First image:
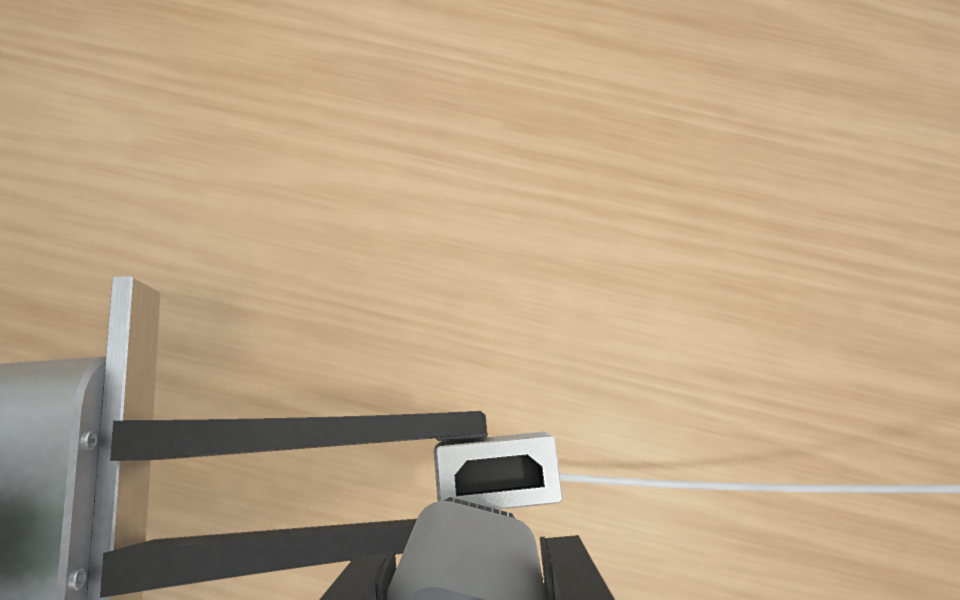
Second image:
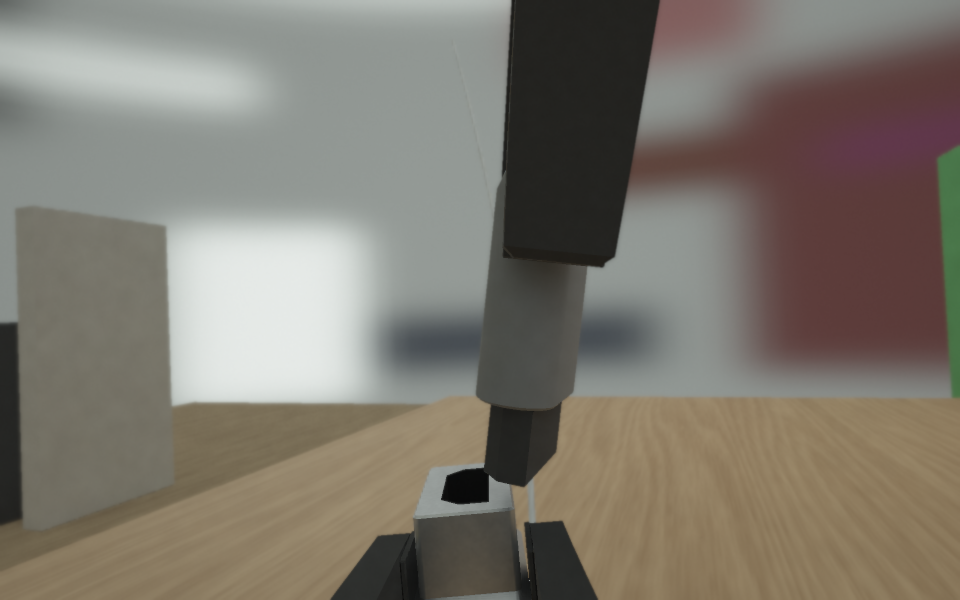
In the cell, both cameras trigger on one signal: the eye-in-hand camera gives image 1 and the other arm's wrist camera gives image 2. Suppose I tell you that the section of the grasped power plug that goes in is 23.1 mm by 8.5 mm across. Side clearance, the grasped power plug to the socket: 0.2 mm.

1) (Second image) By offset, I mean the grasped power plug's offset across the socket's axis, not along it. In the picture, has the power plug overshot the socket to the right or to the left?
It has overshot to the right.
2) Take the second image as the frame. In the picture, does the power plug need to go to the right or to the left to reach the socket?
It needs to go to the left.
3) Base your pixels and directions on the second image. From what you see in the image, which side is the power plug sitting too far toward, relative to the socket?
The right
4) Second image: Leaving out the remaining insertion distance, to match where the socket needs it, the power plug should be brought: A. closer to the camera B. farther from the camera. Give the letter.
B
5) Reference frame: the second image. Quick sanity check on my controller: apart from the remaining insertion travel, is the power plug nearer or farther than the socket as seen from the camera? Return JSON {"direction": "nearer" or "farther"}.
{"direction": "nearer"}
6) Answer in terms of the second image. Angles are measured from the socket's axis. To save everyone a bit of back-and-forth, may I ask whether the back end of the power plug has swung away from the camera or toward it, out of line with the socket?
Toward
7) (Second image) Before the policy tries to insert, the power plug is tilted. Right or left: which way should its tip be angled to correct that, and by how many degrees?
Right, 11 degrees
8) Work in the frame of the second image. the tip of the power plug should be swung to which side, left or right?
right
